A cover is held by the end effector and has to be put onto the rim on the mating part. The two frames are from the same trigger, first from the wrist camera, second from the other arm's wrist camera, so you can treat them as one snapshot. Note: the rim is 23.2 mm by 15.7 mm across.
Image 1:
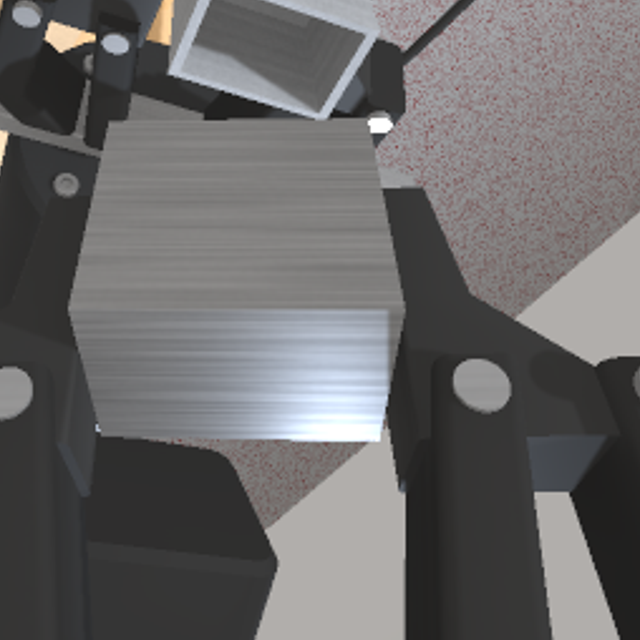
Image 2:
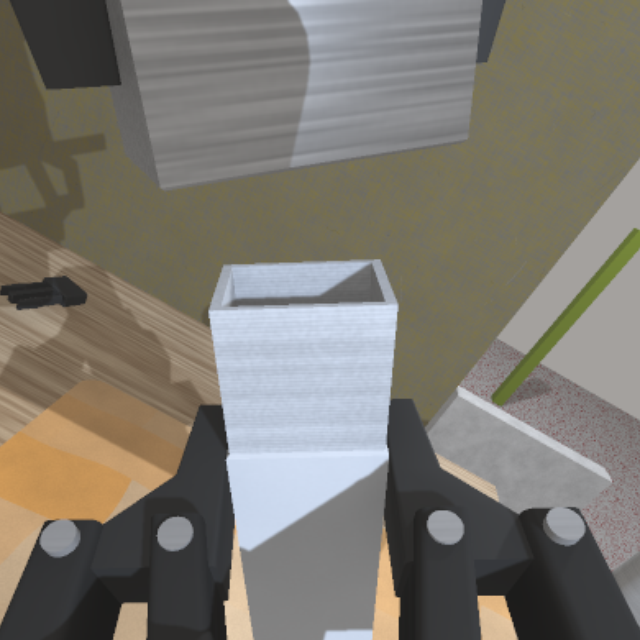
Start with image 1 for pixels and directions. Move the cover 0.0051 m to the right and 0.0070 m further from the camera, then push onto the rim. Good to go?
No. That move goes the wrong way. Turn the cover 23 degrees clockwise, as seen from its back end. Move the cover 0.0051 m to the right and 0.0070 m nearer to the camera. Then slide it straight on.
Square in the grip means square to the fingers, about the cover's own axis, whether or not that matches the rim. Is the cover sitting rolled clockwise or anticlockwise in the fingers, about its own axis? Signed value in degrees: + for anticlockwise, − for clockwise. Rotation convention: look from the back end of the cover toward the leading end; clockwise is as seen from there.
0
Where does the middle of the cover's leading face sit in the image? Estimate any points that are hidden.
[238, 188]
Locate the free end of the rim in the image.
[271, 53]
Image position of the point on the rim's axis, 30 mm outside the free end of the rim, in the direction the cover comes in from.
[287, 219]
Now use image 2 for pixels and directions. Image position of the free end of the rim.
[302, 282]
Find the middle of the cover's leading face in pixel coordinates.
[283, 150]
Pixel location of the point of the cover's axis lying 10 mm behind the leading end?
[273, 29]
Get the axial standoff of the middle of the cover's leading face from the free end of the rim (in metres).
0.0177
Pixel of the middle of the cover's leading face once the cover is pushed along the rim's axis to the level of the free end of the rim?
[290, 310]
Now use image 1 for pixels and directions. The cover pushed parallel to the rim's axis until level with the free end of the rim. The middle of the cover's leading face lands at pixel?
[235, 98]
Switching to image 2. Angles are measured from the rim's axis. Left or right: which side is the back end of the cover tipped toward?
Left
